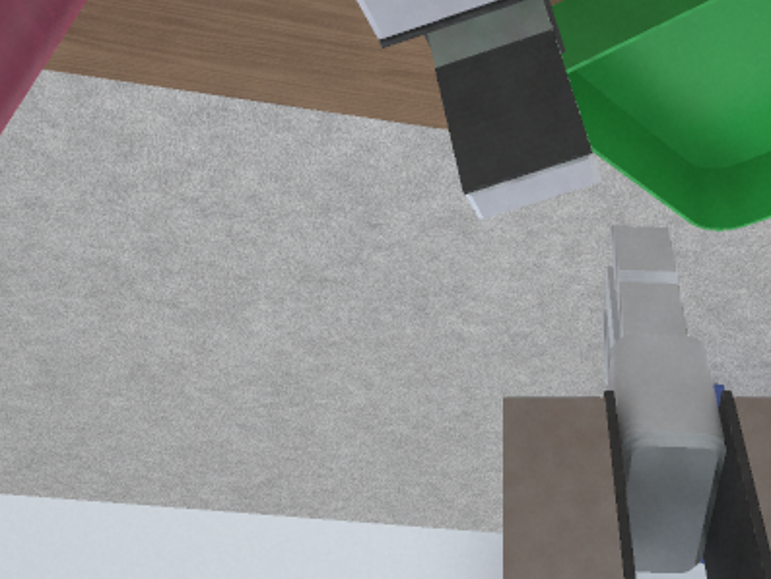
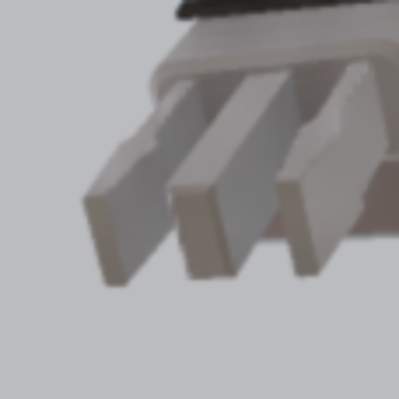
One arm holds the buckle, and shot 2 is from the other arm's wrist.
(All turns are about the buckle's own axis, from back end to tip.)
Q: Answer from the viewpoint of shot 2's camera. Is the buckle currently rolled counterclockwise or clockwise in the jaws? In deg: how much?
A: 2 degrees counterclockwise
